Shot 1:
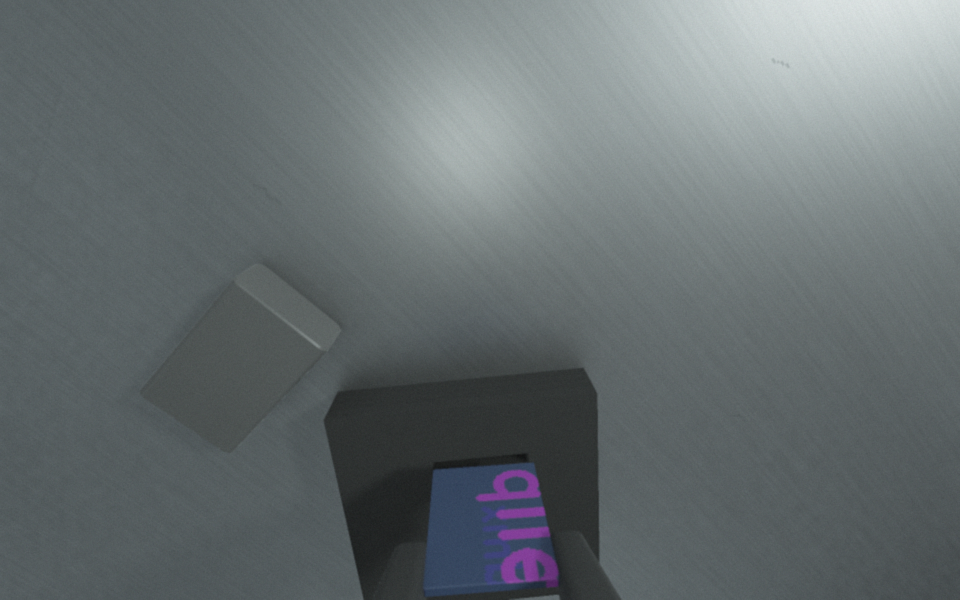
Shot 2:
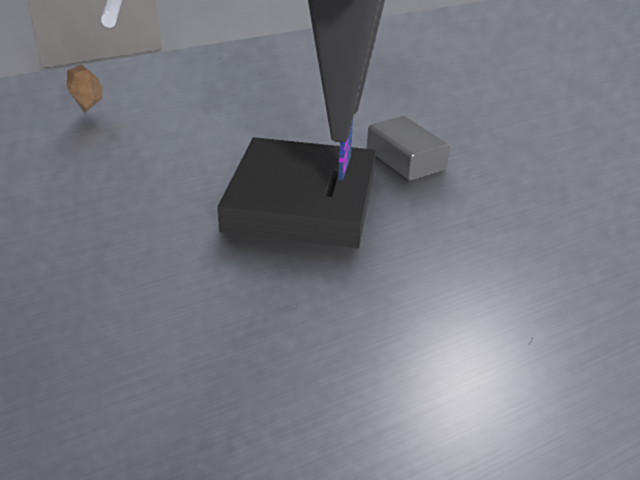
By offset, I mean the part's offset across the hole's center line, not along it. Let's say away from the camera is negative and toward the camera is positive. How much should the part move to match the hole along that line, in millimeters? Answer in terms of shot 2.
-1.8 mm
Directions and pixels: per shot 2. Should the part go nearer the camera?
No
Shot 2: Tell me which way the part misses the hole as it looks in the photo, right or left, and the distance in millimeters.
Right, 5.6 millimeters
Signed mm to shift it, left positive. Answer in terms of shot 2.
5.6 mm
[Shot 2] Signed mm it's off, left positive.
-5.6 mm
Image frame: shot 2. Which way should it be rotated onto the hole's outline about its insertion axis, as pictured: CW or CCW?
CCW
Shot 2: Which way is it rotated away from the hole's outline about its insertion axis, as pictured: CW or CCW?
CW
